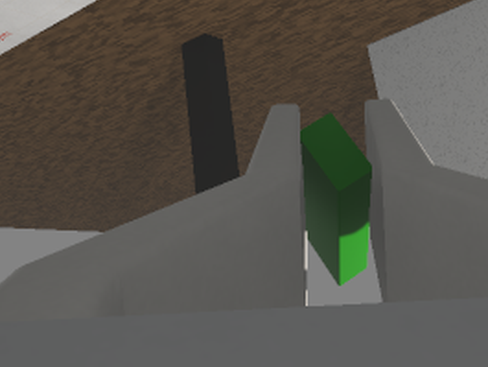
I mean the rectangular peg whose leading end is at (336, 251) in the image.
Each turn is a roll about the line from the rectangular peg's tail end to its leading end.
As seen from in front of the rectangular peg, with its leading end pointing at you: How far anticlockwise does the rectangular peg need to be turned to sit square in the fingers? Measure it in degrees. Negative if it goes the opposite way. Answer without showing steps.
31
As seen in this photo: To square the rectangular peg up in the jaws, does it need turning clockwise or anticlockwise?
clockwise
